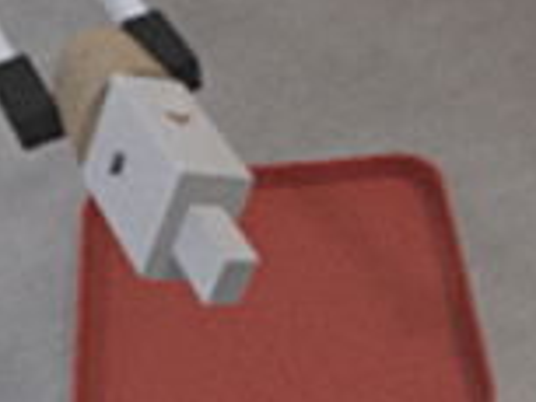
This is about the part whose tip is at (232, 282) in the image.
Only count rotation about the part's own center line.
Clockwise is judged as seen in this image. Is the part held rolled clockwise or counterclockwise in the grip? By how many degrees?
Clockwise, 29 deg
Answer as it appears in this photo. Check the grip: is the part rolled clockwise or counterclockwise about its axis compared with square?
Clockwise
